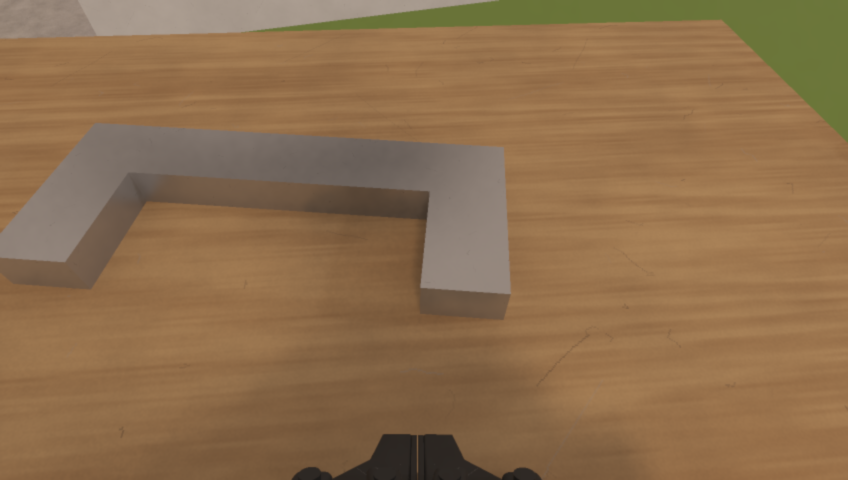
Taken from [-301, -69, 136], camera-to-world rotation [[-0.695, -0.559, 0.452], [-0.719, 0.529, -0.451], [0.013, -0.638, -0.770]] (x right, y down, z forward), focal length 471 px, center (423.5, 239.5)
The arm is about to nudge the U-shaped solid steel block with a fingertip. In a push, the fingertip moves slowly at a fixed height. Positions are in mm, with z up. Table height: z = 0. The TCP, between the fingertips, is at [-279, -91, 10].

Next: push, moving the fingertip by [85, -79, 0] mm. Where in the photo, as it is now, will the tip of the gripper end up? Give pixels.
[414, 160]

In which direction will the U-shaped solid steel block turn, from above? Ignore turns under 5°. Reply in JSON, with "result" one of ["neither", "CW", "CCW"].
{"result": "CCW"}

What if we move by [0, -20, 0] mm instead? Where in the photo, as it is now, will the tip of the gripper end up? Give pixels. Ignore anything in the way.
[472, 411]
